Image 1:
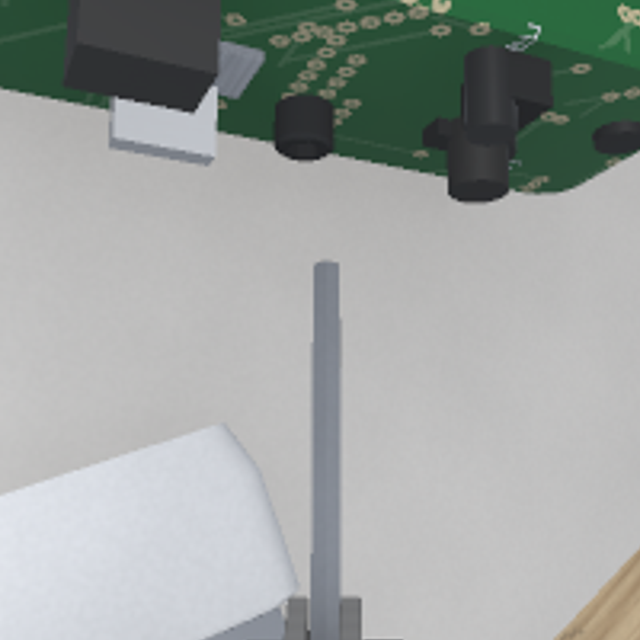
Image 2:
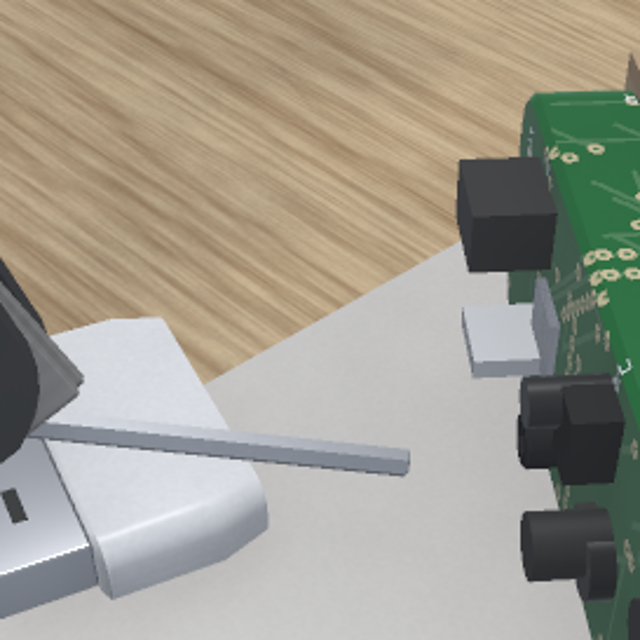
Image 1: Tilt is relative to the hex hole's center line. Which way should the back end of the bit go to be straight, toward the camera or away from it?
Away from the camera, by 10°.
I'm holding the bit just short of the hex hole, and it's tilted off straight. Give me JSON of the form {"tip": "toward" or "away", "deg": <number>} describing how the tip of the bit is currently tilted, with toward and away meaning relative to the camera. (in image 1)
{"tip": "away", "deg": 10}
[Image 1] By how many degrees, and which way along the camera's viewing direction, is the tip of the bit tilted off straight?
10° away from the camera
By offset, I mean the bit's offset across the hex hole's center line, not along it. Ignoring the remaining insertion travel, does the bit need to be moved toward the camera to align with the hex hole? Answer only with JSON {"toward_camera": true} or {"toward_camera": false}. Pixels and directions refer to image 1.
{"toward_camera": true}
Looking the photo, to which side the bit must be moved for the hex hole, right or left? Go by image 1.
Left
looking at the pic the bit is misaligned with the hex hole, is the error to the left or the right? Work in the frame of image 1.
to the right
